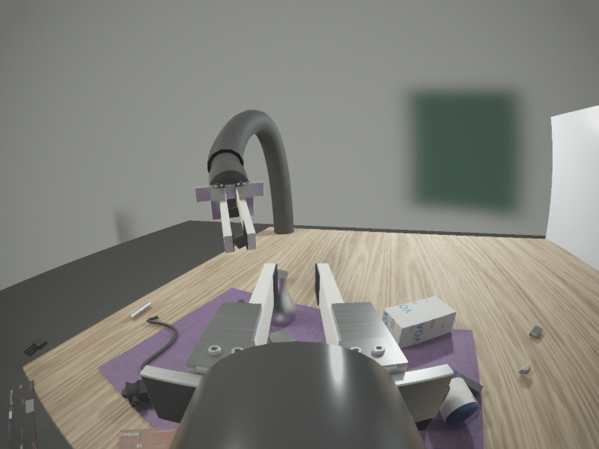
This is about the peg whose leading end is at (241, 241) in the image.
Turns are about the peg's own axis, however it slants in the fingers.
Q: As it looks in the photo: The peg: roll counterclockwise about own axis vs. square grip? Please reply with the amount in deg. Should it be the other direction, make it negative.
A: 20

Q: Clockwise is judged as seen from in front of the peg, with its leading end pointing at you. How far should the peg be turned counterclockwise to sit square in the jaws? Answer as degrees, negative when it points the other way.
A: -20

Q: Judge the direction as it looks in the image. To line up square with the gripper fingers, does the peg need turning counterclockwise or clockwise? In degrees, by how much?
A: clockwise, 20 degrees

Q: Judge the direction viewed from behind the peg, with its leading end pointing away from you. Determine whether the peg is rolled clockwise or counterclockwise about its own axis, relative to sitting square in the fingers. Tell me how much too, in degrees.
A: clockwise, 20 degrees
